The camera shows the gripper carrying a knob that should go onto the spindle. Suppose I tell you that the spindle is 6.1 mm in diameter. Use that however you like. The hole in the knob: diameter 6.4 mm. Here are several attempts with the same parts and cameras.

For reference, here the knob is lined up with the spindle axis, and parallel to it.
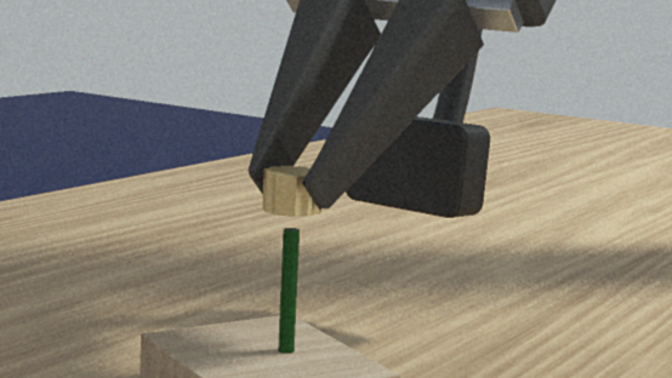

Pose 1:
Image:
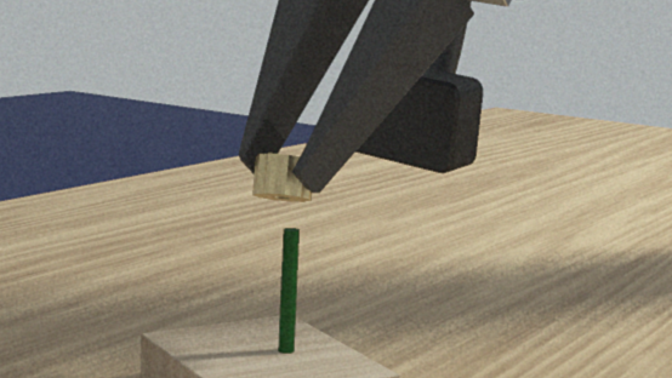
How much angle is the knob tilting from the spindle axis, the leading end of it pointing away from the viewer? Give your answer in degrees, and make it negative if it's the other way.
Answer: -18

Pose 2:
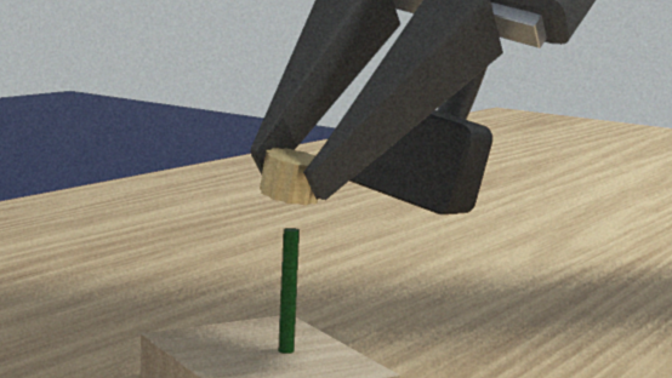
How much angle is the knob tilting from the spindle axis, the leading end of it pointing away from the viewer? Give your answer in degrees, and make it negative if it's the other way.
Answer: 4

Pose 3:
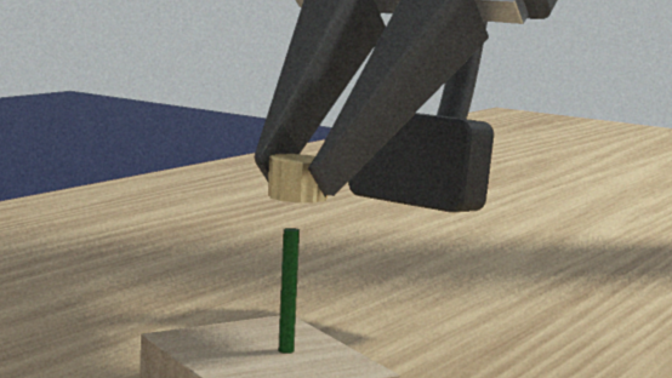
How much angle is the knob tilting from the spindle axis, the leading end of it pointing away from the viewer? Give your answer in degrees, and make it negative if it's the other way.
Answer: -1

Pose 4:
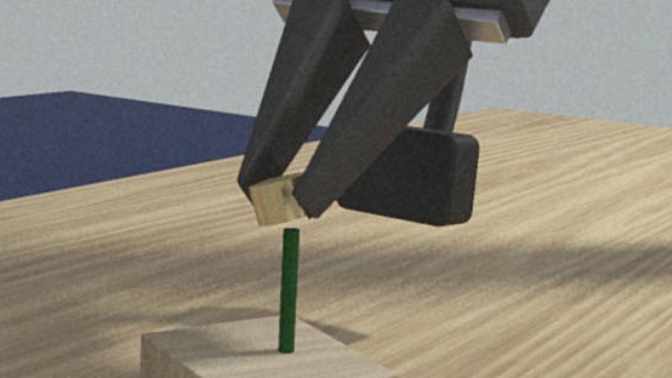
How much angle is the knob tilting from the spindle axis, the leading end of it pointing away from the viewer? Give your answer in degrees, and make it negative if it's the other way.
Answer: -4

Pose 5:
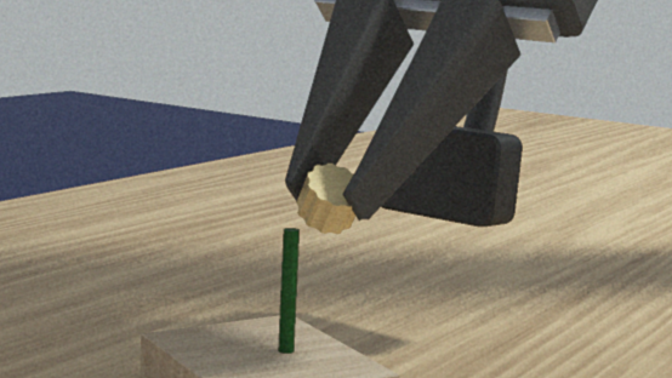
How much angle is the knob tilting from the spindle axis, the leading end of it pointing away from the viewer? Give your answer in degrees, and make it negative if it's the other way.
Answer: 32

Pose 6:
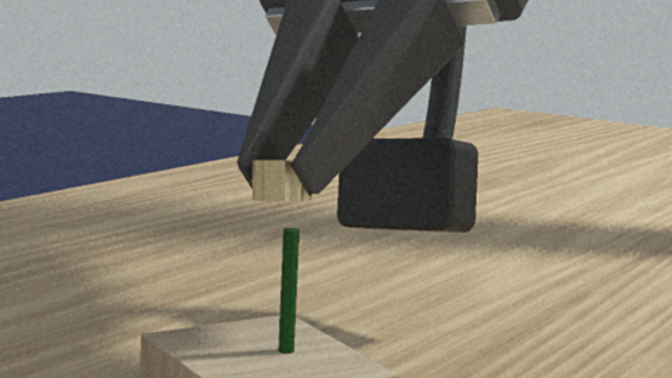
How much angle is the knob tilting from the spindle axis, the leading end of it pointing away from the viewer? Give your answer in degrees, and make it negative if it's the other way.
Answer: -10

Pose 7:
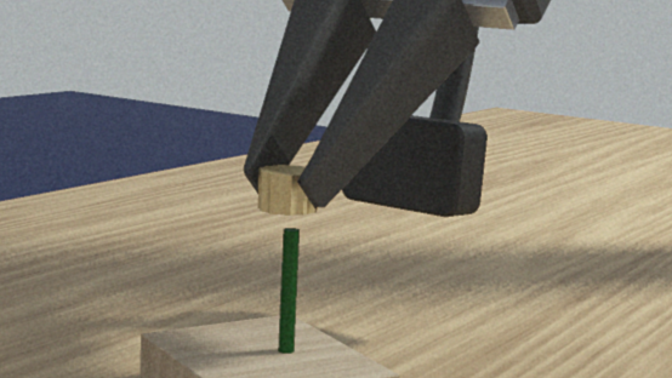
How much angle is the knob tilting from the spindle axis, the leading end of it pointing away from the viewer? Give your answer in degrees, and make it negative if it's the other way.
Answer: 0
